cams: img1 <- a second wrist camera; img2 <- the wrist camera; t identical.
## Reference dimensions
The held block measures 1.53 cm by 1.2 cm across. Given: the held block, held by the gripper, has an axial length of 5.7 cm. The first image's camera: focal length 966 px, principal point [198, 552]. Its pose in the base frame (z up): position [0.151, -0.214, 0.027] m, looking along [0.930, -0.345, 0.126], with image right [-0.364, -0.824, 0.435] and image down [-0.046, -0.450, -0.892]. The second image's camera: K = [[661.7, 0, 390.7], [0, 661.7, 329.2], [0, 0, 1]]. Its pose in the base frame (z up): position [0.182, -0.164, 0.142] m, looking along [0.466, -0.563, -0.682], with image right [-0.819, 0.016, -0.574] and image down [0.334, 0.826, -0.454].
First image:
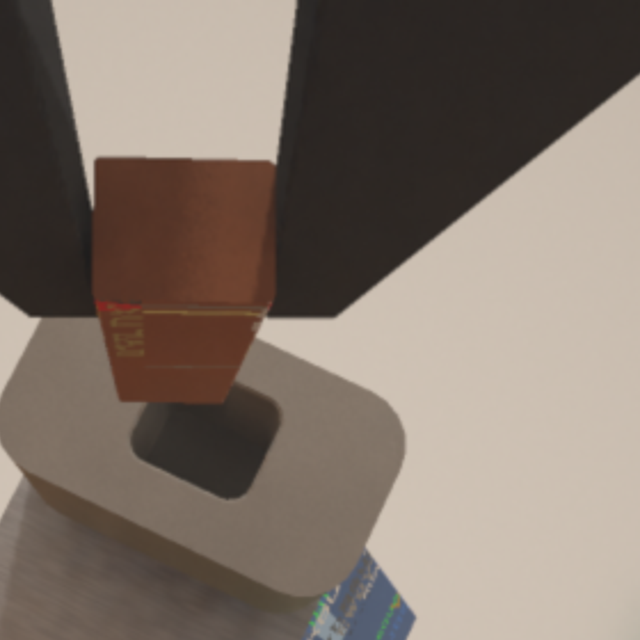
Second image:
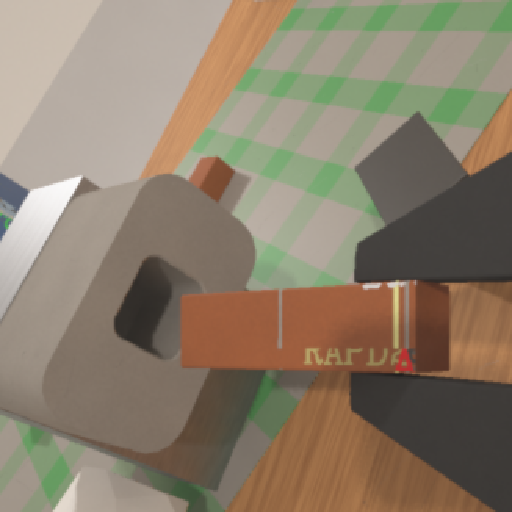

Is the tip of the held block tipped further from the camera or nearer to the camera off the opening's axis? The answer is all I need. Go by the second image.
Nearer

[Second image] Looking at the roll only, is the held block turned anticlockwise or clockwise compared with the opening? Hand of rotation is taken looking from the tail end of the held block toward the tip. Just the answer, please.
Anticlockwise

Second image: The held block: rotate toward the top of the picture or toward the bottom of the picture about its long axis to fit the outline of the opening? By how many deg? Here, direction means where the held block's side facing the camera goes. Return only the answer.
26° up

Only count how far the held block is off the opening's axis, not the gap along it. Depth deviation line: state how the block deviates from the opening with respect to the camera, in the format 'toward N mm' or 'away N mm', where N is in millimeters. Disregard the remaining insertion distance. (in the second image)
toward 4 mm

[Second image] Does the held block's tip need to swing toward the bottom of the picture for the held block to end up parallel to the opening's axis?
No

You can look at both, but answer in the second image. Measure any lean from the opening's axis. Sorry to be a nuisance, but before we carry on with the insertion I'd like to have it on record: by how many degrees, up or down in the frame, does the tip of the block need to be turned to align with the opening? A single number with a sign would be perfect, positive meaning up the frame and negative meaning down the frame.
+2°

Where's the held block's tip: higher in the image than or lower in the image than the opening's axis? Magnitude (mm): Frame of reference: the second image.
5 mm lower
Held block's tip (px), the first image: [171, 360]
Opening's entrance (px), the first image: [205, 429]
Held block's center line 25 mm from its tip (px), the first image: [175, 319]
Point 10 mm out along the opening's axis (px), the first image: [206, 413]
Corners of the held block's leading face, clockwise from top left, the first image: [118, 317], [225, 319], [224, 403], [117, 401]
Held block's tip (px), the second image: [203, 331]
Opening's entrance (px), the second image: [162, 308]
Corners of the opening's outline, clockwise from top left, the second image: [150, 250], [209, 288], [173, 364], [109, 331]
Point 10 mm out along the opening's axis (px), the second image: [185, 308]
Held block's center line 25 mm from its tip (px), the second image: [290, 330]
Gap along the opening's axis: 23 mm
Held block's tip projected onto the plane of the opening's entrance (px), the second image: [147, 329]
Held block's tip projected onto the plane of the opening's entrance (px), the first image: [174, 407]

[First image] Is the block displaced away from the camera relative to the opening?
Yes

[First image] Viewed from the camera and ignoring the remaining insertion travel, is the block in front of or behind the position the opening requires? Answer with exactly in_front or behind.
behind
